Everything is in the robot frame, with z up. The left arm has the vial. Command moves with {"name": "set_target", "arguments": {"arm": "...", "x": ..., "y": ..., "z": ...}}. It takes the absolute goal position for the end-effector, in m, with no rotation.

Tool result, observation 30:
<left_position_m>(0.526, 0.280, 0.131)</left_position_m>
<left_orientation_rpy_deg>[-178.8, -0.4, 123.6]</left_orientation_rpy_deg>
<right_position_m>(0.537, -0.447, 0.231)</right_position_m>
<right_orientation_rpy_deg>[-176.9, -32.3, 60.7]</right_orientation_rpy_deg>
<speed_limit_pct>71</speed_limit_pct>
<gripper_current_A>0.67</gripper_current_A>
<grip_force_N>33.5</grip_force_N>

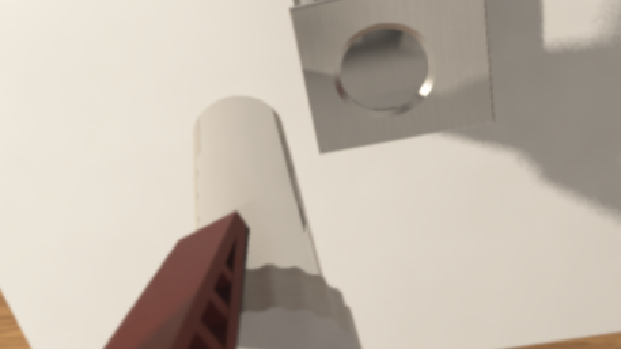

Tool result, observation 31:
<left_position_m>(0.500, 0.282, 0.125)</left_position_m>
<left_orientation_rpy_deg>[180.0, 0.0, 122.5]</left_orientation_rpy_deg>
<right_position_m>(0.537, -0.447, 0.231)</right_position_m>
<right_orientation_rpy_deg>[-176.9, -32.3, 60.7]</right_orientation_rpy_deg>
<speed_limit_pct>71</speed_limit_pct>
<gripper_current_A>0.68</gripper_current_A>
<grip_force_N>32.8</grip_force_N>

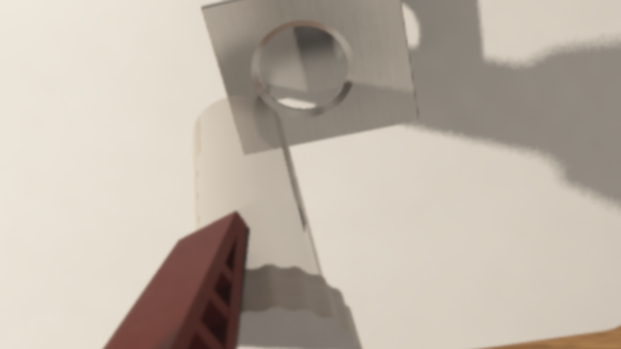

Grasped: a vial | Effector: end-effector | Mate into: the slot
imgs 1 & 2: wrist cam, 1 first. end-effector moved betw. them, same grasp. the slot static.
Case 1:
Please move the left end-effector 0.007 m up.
{"name": "set_target", "arguments": {"arm": "left", "x": 0.500, "y": 0.282, "z": 0.132}}
